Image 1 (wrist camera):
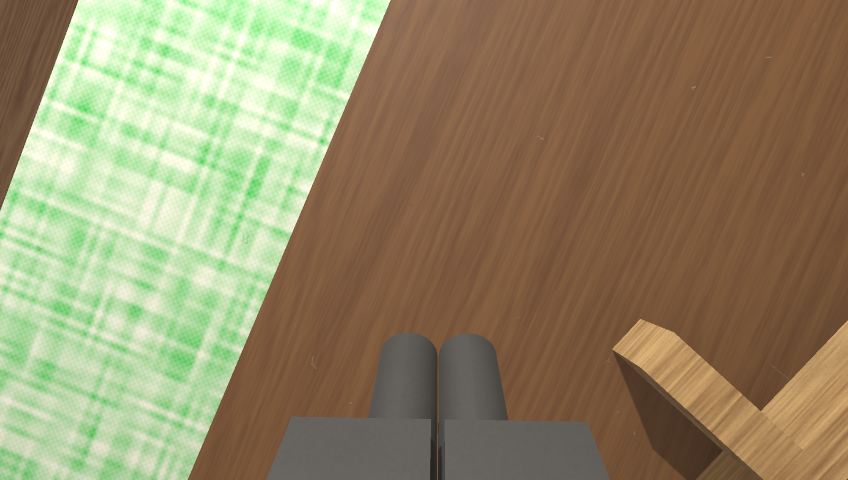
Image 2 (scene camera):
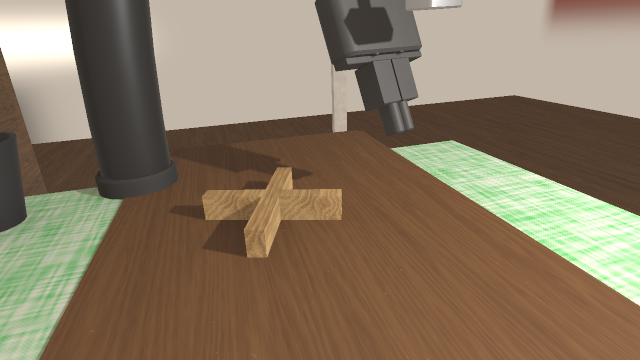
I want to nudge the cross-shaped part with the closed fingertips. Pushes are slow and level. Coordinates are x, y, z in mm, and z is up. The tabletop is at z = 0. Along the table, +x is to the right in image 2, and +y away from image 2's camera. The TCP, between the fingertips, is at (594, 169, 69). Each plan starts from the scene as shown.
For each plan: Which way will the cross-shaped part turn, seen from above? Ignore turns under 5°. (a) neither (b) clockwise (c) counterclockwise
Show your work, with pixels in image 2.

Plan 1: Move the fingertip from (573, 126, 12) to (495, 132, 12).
Center of mass: (273, 204)
Path: (384, 204) to (301, 205)
The line of the push goes through the center of mass.
That leaves almost no lever to turn it.
Answer: a

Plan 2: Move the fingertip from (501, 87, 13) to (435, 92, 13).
Center of mass: (273, 204)
Path: (307, 225) to (230, 225)
Looking along the push, its line passes 44 mm left of the center of mass.
Pushing on the left turns it clockwise.
Answer: b

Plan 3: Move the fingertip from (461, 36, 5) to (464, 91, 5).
Center of mass: (273, 204)
Path: (249, 271) to (263, 233)
Looking along the push, its line passes 1 mm left of the center of mass.
That leaves almost no lever to turn it.
Answer: a

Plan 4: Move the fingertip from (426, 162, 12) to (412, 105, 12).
Center of mass: (273, 204)
Path: (236, 194) to (207, 220)
Looking along the push, its line passes 47 mm right of the center of mass.
Pushing on the right turns it counterclockwise.
Answer: c

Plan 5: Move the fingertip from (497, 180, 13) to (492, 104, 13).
Center of mass: (273, 204)
Path: (305, 185) to (296, 217)
Looking along the push, its line passes 26 mm left of the center of mass.
Pushing on the left turns it clockwise.
Answer: b
